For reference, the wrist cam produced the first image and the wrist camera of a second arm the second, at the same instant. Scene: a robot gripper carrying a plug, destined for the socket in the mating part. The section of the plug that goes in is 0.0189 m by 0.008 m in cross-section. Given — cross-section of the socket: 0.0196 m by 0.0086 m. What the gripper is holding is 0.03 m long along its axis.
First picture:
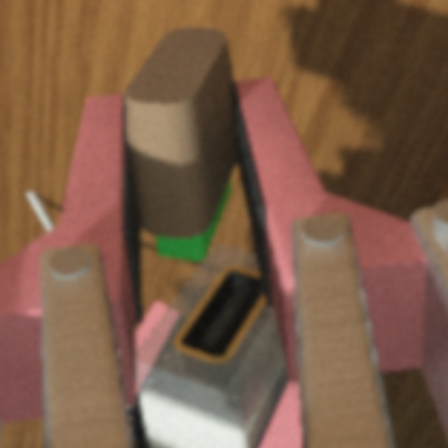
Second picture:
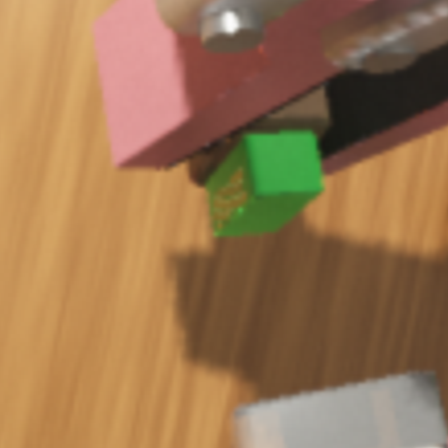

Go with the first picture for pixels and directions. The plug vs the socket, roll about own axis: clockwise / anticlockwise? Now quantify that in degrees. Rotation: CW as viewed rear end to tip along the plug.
13° anticlockwise

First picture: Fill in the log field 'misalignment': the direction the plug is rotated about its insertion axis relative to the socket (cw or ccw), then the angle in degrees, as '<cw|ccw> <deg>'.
ccw 13

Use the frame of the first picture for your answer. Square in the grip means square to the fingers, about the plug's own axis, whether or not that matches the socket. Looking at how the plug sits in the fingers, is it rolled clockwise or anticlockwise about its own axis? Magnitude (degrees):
20° clockwise
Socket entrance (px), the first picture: (226,311)
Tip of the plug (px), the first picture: (196,220)
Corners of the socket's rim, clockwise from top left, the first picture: (229,268), (271,281), (222,360), (177,344)
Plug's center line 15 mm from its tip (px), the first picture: (188,144)
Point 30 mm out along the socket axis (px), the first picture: (208,170)
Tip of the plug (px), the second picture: (266,215)
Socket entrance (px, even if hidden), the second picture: (320,396)
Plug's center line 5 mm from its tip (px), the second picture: (259,172)
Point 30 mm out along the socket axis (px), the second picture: (270,140)
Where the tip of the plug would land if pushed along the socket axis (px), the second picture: (302,399)
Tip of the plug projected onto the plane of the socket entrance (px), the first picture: (209,316)
